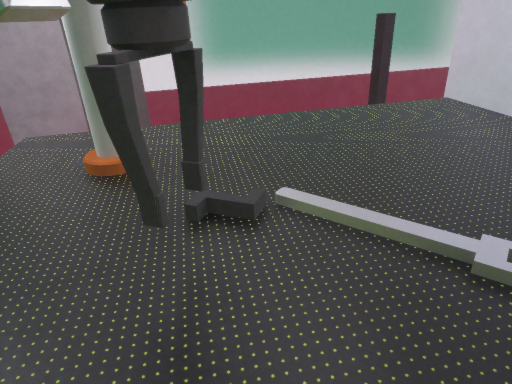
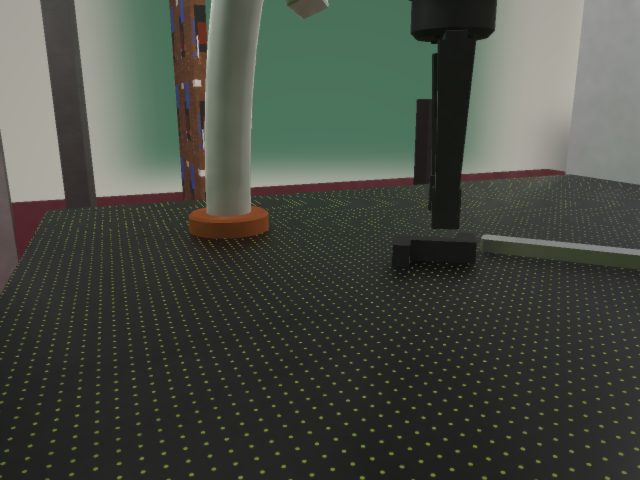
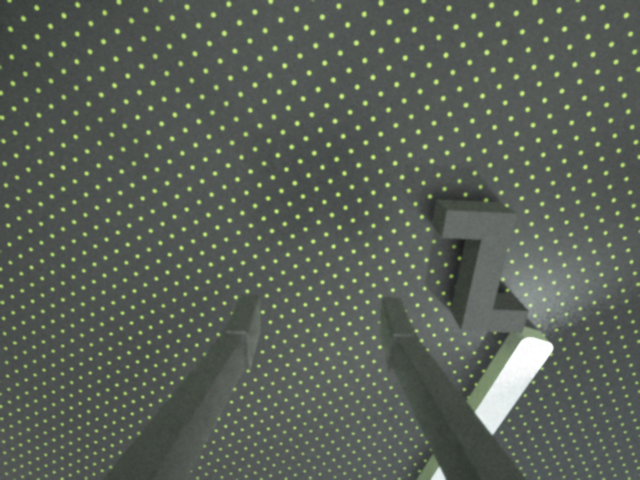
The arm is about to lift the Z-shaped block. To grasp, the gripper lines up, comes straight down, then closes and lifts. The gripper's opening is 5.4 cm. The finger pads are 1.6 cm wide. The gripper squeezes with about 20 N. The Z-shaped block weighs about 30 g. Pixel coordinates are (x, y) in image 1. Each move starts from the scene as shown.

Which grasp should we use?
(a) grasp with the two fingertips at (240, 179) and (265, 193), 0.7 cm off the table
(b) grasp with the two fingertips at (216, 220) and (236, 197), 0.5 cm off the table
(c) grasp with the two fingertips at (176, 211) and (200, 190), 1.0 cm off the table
(b)
